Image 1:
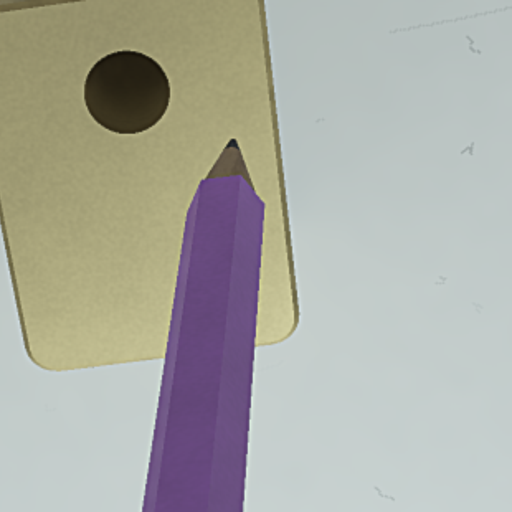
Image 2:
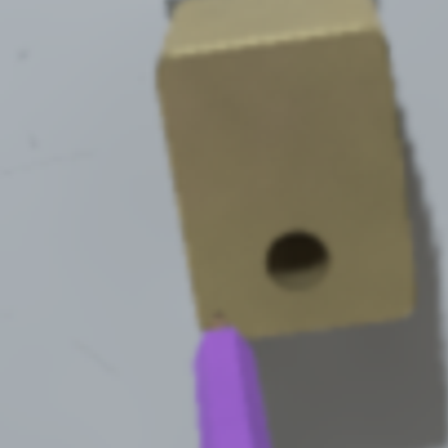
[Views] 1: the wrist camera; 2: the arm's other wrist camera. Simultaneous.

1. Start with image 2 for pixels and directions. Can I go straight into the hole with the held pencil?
No. Swing the held pencil's rear end 4 degrees left and 5 degrees away from the camera, pivoting on its leading end. Move the held pencil 14.8 mm right and 1.1 mm towards the camera. Then push it straight in.
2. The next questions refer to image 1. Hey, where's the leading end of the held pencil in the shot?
[233, 141]
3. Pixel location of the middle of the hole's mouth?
[127, 92]
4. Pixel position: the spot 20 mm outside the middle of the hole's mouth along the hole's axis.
[124, 139]
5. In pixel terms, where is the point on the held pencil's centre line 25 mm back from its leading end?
[223, 226]
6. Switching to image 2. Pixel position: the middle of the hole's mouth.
[297, 261]
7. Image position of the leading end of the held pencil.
[217, 314]
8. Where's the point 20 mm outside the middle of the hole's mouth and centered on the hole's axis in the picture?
[299, 303]
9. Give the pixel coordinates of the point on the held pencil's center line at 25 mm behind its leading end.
[224, 366]
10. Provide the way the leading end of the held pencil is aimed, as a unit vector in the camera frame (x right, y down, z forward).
[-0.07, -0.42, 0.91]
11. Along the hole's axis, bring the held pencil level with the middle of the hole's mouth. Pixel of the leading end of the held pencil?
[221, 265]
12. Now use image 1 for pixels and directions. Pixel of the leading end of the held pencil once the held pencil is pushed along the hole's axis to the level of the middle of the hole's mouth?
[227, 87]
